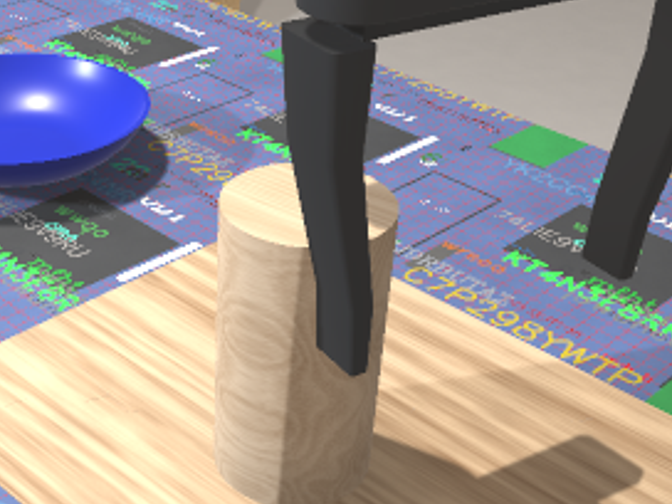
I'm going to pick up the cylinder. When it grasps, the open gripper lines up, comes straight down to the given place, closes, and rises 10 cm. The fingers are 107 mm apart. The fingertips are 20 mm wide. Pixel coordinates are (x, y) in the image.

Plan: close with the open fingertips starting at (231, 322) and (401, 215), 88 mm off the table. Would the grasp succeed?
Yes
